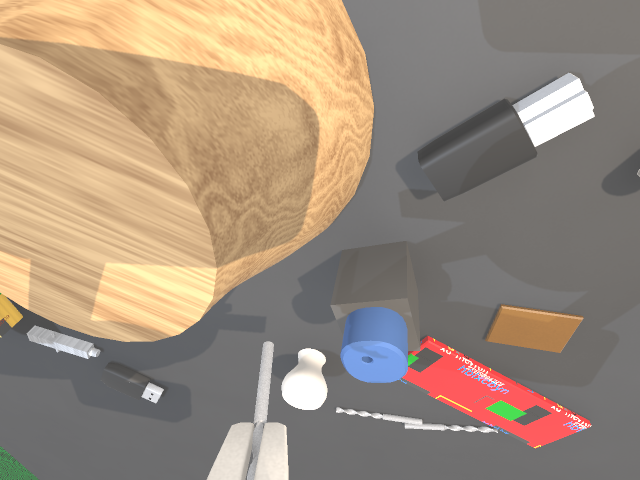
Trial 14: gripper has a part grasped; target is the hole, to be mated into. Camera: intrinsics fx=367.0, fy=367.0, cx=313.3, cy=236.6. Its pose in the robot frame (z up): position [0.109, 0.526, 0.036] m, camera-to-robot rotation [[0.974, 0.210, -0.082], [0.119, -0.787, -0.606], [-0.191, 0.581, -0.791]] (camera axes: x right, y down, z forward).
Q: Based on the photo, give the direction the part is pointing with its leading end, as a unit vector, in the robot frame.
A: [-0.20, 0.05, -0.98]
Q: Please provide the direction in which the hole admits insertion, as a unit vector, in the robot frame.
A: [0.00, 0.00, -1.00]
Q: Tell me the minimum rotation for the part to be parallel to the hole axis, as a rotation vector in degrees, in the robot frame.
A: [-3, -11, 0]
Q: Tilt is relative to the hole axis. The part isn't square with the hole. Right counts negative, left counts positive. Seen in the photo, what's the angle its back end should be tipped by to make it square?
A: 11.4°
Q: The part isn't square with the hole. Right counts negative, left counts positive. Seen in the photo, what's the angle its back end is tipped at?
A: -11.4°
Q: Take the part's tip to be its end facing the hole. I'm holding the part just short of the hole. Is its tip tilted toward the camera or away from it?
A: Toward the camera.
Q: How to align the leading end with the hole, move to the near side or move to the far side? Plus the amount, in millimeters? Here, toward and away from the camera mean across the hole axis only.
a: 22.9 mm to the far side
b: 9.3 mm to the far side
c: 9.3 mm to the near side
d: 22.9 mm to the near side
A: b
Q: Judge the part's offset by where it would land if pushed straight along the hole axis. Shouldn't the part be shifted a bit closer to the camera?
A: No
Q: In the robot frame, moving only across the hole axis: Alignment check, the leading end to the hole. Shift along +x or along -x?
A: +x
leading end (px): (268,343)
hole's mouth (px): (367,360)
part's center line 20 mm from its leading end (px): (260,415)
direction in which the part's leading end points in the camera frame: [0.00, -0.65, 0.76]
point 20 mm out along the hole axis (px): (361,423)
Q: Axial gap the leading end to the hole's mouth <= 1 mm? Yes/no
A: no
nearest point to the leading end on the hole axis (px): (364,386)
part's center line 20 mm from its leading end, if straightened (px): (244,411)
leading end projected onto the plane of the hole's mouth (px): (277,319)
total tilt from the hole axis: 11.7°
